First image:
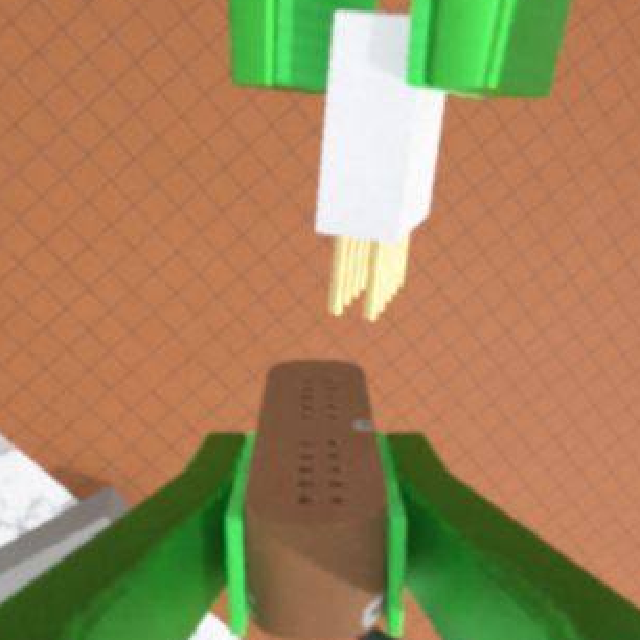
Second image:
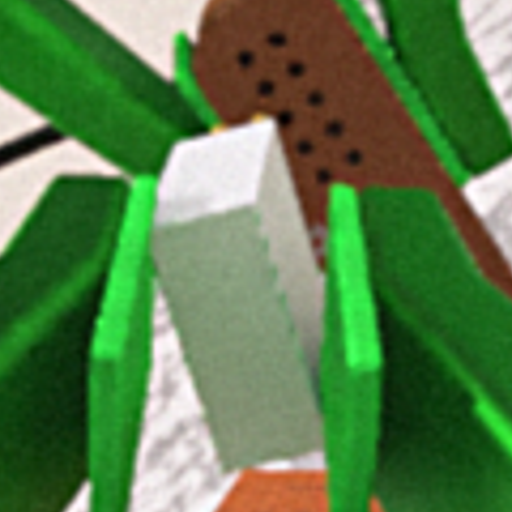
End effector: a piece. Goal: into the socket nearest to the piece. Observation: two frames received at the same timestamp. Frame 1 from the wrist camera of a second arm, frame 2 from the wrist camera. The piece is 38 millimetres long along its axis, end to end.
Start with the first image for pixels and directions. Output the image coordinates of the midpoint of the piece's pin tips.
x=368, y=296
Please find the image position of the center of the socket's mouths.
x=321, y=468
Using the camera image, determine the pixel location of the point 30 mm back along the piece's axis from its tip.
x=393, y=88
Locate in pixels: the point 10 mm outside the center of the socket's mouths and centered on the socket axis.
x=322, y=413
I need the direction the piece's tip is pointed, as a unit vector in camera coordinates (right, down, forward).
[-0.09, 0.92, 0.37]
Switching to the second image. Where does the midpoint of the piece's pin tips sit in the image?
x=264, y=206
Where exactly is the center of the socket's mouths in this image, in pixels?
x=300, y=109
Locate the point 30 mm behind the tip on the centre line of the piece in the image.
x=244, y=307
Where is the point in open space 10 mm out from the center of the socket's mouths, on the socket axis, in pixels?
x=304, y=129
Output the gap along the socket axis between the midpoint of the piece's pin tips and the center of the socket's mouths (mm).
29.4 mm
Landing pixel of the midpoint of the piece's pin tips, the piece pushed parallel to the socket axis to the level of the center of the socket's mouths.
x=258, y=137
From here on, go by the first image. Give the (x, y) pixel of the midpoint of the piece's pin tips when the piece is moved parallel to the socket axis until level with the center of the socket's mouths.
x=363, y=468
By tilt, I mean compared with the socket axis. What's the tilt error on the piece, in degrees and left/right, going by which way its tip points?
5° left
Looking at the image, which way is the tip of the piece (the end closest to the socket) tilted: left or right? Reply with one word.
left
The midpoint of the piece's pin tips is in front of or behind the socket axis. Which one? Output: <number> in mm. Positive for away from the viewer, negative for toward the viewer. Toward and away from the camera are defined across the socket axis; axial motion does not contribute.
0.4
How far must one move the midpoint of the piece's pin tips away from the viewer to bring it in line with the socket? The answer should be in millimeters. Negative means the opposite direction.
-0.4
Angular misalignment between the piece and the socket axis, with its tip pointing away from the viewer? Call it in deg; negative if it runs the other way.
2
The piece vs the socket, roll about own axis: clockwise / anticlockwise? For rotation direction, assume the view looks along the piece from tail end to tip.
clockwise
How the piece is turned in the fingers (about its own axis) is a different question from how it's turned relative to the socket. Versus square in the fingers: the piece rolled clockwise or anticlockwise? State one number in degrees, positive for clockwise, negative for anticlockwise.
-19
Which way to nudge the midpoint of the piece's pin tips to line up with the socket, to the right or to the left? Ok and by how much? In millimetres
left, 7.0 mm
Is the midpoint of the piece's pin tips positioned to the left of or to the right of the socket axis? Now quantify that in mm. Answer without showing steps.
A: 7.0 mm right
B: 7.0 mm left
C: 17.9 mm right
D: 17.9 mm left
A
